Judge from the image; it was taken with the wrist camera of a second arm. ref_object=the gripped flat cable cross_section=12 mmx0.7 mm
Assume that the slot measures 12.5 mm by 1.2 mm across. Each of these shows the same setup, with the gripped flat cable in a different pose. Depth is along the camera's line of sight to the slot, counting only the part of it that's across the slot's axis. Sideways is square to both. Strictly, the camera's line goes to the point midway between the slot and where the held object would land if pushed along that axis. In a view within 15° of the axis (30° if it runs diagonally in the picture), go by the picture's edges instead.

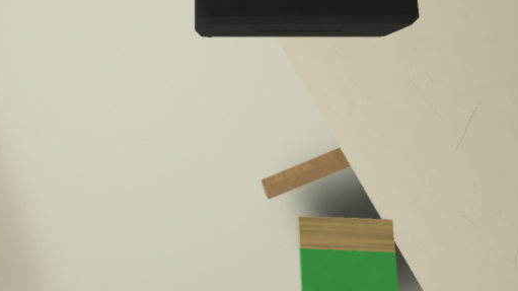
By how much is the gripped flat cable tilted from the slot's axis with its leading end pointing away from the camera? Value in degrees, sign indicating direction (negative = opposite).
0

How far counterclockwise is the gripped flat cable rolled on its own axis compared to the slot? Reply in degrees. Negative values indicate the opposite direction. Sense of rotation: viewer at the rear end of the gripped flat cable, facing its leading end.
0

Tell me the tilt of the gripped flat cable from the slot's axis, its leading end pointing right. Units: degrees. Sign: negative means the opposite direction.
0
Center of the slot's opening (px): [300, 30]
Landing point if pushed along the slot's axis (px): [331, 23]
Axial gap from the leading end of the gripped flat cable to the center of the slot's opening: 26.8 mm

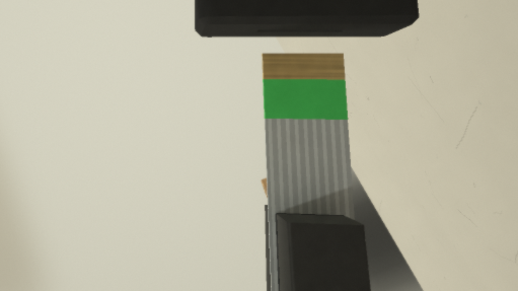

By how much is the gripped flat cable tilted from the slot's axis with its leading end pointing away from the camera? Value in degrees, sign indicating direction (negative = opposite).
0

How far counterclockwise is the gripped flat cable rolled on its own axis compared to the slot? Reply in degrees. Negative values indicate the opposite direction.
0

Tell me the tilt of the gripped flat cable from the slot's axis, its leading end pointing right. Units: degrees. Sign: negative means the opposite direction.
0
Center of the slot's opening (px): [300, 30]
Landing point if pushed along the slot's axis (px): [300, 30]
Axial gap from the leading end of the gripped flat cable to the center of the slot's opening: 3.6 mm

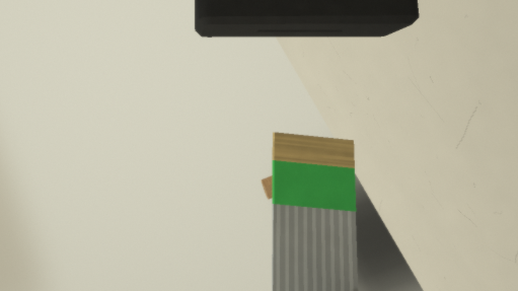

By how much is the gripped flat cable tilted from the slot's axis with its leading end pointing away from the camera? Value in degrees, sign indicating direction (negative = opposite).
5

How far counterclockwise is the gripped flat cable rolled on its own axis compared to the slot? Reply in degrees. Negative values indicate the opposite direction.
-11

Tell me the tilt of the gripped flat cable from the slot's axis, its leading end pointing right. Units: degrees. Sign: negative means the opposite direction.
2
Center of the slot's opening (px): [300, 30]
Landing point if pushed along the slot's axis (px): [307, 29]
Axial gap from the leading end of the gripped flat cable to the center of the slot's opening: 16.1 mm

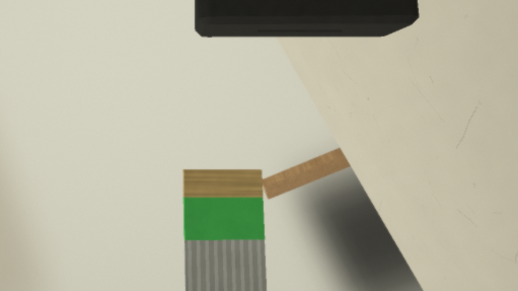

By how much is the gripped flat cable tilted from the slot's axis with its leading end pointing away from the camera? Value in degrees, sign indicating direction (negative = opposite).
0

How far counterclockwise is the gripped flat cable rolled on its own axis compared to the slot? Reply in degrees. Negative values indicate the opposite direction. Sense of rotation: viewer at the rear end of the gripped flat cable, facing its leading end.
-11

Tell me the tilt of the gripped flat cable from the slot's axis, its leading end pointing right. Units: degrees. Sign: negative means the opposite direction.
0
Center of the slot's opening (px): [300, 30]
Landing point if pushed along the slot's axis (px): [219, 31]
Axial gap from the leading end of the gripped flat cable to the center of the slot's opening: 21.3 mm

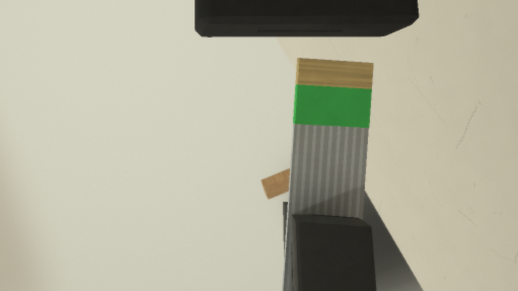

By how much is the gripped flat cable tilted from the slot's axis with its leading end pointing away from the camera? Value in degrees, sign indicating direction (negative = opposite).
-9

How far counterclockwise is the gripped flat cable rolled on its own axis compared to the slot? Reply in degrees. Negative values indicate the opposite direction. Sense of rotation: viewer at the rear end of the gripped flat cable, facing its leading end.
-13

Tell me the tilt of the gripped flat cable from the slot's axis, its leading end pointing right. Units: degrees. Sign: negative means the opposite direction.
7
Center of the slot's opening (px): [300, 30]
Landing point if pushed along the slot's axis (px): [333, 30]
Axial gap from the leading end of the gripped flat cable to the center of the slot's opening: 4.6 mm

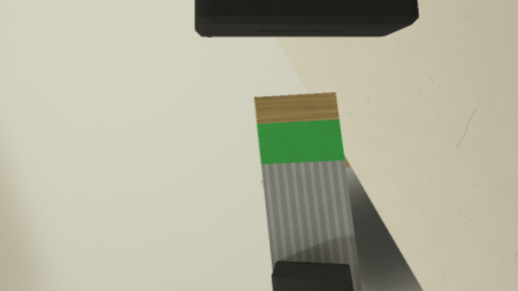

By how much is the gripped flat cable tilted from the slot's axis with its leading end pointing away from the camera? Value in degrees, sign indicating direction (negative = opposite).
-2

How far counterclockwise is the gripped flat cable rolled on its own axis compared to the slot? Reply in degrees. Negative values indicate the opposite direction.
-1

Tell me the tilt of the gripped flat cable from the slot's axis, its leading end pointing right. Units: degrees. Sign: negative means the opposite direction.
-4
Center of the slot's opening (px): [300, 30]
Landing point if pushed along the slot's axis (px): [291, 30]
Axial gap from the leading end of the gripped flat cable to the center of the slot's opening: 9.9 mm

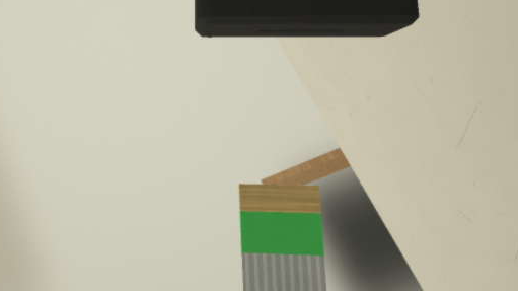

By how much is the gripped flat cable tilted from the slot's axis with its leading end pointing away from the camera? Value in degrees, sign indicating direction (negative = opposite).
3

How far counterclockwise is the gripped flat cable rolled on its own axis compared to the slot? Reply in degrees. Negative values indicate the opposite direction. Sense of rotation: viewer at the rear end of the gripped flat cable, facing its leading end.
-1

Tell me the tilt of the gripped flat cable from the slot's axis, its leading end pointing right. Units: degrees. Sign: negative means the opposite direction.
-1
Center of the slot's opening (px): [300, 30]
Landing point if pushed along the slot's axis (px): [271, 35]
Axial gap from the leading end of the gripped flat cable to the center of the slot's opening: 23.6 mm

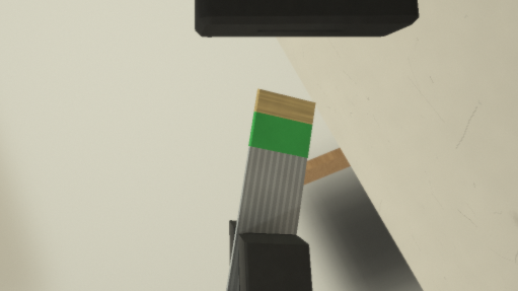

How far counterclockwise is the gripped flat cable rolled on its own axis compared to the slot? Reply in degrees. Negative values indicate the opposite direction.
-25

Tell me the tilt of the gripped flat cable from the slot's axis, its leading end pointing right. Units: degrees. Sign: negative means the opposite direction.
11
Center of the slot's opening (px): [300, 30]
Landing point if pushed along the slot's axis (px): [284, 45]
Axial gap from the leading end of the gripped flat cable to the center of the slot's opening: 9.2 mm
